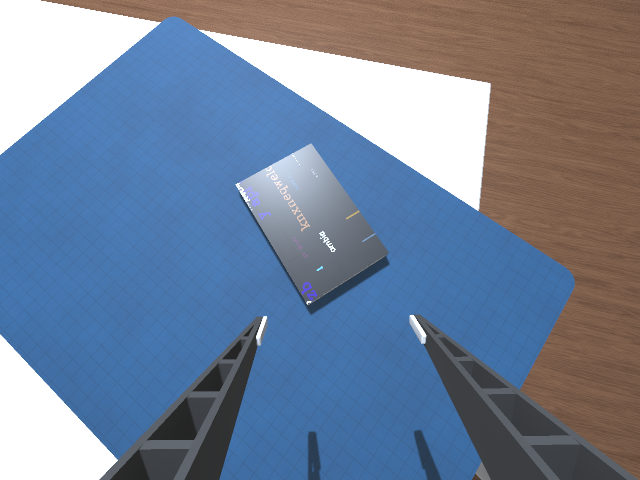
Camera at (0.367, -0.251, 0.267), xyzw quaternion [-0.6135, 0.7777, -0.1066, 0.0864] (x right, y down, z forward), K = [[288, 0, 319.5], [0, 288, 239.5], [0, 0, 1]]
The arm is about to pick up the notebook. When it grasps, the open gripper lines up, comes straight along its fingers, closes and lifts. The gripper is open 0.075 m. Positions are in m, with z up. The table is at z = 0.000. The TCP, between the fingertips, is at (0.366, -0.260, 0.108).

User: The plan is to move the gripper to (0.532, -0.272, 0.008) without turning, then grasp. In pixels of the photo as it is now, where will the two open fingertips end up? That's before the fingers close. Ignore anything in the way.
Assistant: (266, 152) and (339, 152)

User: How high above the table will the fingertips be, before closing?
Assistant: 0.008 m

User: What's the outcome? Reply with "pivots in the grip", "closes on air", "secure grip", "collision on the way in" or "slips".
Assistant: slips

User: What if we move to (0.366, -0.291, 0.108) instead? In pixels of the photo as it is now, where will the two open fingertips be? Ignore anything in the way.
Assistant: (323, 306) and (463, 304)

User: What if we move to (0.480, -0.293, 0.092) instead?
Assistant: (287, 142) and (395, 141)
